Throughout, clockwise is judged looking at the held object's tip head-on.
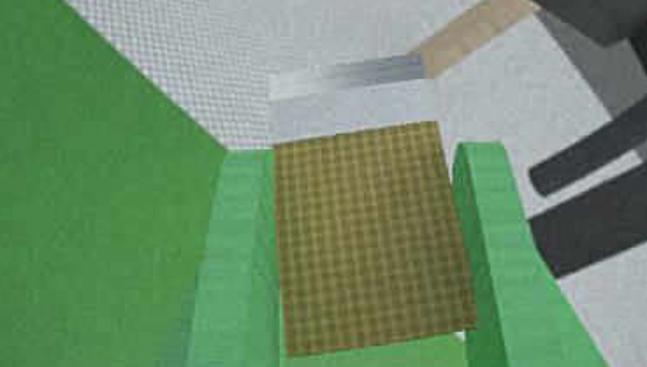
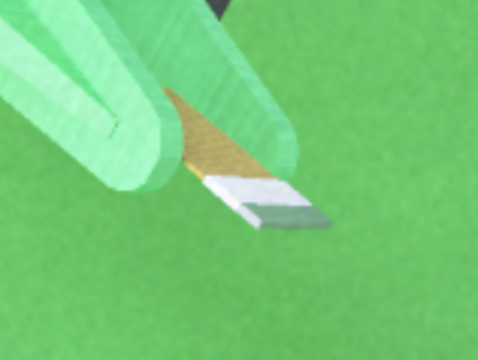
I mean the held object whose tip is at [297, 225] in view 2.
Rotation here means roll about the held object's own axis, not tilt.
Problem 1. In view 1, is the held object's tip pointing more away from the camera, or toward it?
Away
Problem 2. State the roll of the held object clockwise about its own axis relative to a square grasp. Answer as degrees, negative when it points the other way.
4
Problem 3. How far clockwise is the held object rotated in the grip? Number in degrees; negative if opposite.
4
